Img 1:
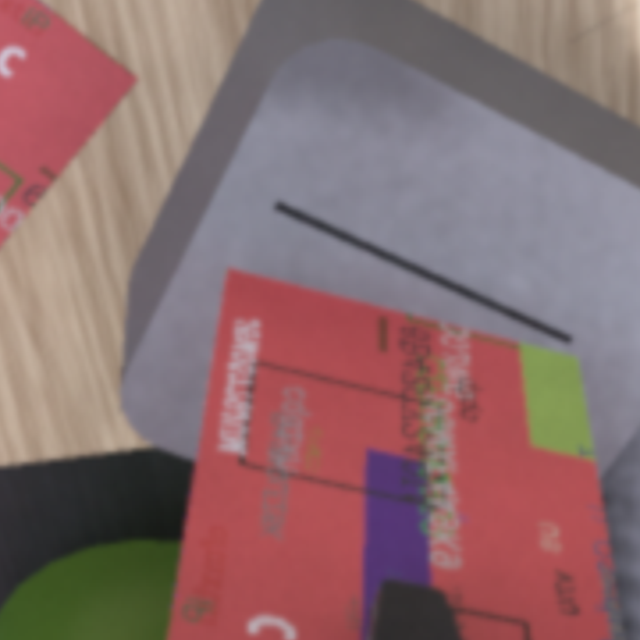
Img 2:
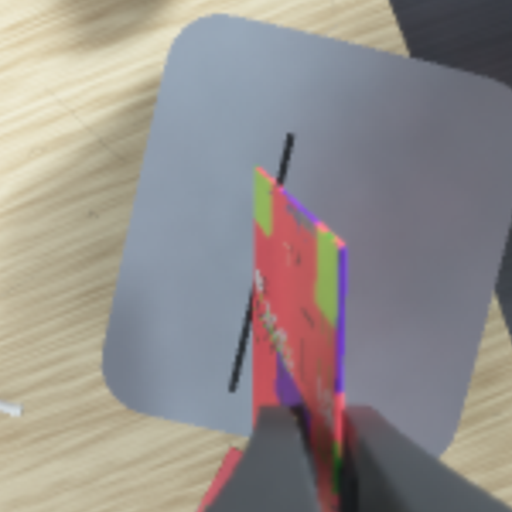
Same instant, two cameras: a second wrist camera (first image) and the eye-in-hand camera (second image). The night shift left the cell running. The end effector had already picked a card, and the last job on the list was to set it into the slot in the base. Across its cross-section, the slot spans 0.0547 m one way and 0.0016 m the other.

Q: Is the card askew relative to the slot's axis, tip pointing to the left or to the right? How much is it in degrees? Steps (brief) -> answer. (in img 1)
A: Tip at (408, 315)
50 mm back along its center line: (411, 543)
If it were straight, that would be at (454, 524)
The difference has a component of 46.2 px to the left
At about 8.17 px/mm, that's 46.2 / 8.17 = 5.7 mm
Its rear end leans asin(5.7 / 50) = 7° that way, so its tip points to the right
=> 7° right

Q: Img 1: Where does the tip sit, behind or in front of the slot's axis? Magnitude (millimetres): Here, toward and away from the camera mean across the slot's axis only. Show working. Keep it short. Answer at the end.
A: Tip at (408, 315), slot at (431, 276)
Gap along the axis ≈ 17.4 mm
Pushed straight in, it lands at (395, 259)
Its miss has a component of 25.3 px toward the viewer
Scale that way ≈ 5.63 px/mm
Offset = 25.3 / 5.63 = 4.5 mm
=> 4.5 mm in front

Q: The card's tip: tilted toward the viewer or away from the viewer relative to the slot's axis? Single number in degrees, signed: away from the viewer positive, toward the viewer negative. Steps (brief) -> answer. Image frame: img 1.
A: If it were straight, the card would be seen about 31° from end-on
It's seen about 33° from end-on
Its rear end leans 33 - 31 = 2° away from the viewer, so its tip points toward the viewer
=> -2

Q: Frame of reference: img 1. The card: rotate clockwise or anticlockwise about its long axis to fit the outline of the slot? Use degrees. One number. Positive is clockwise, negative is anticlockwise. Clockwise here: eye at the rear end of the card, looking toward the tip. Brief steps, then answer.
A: Across its tip, its midline runs from (236, 271) to (568, 356)
Matched to the slot, that would run from (249, 239) to (551, 384)
So it's rolled about 13° anticlockwise
=> 13
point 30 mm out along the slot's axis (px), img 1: (457, 378)
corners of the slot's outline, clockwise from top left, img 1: (282, 202), (570, 335), (565, 343), (277, 211)
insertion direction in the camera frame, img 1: [-0.17, -0.65, 0.74]
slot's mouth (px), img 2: (261, 264)
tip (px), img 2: (255, 308)
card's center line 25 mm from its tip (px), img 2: (271, 342)
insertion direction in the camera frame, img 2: [-0.01, -0.17, 0.98]
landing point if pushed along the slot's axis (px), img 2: (253, 295)

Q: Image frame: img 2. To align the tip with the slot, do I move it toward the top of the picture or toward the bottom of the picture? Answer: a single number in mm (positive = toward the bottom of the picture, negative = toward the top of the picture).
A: -6.5
